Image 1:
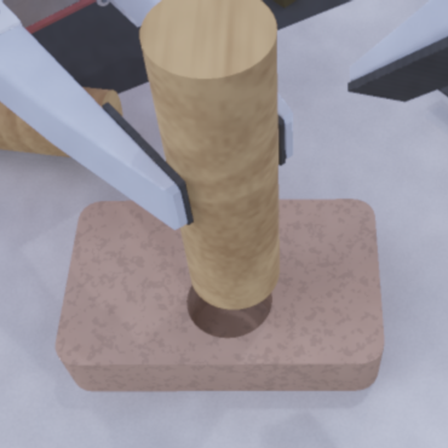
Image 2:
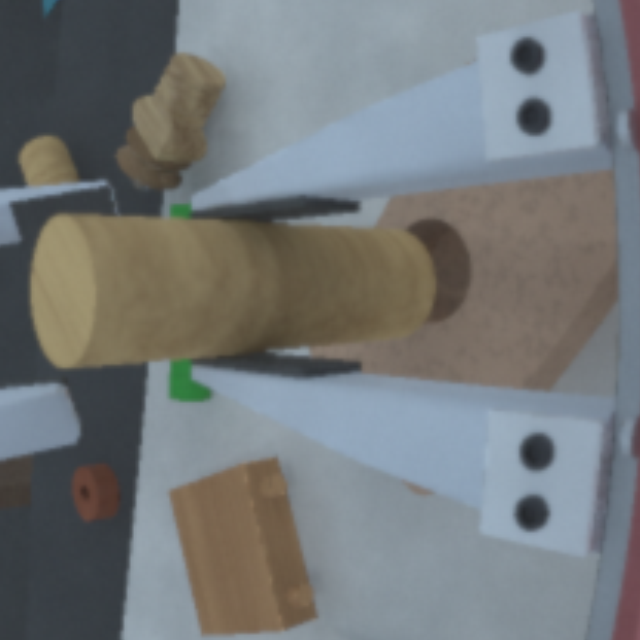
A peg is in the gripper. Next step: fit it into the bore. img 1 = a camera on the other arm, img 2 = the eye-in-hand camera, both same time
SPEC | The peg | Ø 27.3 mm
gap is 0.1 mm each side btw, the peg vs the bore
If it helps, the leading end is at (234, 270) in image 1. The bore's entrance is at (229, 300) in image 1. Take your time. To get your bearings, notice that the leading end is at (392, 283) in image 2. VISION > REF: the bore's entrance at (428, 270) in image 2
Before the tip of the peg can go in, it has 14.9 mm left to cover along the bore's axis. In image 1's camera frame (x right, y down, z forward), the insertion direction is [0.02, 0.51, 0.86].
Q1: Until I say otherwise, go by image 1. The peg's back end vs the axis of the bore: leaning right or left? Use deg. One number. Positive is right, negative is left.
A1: 1.0
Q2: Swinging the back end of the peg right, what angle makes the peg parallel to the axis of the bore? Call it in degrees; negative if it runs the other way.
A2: -1.0
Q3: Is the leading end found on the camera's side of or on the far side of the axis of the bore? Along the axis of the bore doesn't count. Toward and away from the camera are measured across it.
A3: Far side
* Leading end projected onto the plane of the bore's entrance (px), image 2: (427, 283)
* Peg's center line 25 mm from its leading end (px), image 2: (322, 285)
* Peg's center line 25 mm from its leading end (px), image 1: (229, 221)
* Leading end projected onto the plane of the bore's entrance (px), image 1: (238, 295)
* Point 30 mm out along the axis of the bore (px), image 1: (220, 247)
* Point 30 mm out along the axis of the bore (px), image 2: (353, 269)
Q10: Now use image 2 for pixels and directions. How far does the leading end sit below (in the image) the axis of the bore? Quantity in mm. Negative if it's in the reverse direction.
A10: 3.3
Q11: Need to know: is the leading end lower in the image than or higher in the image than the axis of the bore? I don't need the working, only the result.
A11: Lower
